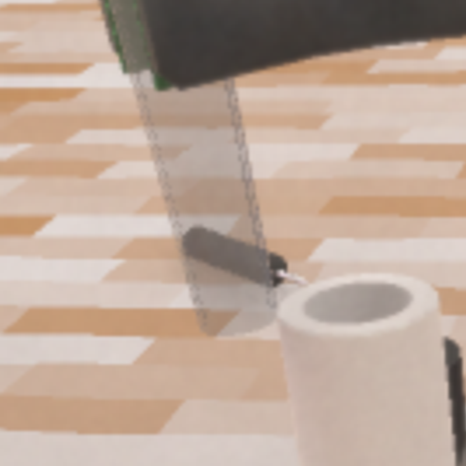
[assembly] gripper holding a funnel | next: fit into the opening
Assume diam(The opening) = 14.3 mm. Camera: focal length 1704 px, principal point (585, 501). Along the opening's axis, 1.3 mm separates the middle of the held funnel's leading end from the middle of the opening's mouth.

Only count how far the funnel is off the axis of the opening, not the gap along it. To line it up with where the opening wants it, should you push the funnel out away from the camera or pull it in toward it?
Push out
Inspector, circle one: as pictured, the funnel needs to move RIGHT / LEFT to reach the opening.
Right
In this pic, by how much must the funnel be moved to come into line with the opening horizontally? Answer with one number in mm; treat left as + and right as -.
-15 mm
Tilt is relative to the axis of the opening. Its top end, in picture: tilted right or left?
left
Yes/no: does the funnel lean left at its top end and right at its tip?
yes
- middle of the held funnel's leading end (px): (239, 321)
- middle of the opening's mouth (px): (357, 302)
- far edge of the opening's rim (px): (353, 282)
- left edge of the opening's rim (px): (302, 309)
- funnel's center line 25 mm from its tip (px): (193, 125)
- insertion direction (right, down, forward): [0.05, 0.87, 0.48]
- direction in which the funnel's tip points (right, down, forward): [0.12, 0.88, 0.46]
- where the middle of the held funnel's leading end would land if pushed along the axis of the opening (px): (241, 330)
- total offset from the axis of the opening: 16 mm
